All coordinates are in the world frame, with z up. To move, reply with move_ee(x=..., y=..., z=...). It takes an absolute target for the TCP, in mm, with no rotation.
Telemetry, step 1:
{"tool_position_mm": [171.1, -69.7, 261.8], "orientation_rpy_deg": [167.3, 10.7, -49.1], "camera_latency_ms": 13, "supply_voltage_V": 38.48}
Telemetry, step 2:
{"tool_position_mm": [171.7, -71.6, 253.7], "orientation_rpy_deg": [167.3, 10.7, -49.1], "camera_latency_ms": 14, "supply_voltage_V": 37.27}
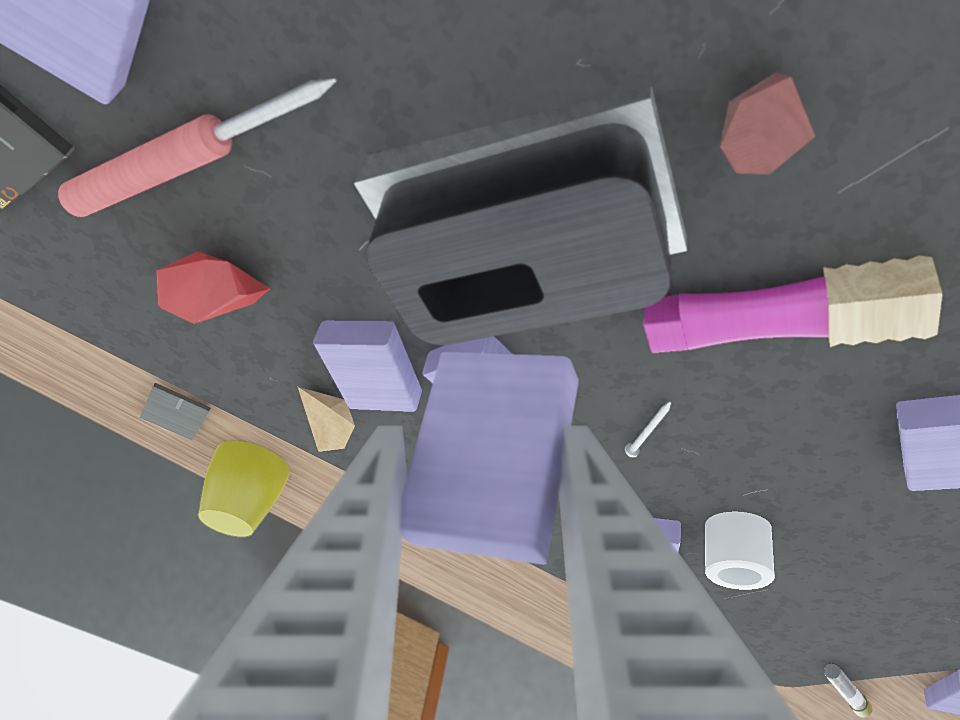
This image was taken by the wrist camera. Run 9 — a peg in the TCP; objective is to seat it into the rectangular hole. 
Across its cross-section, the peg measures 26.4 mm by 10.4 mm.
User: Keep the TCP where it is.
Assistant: move_ee(x=171.7, y=-71.6, z=253.7)
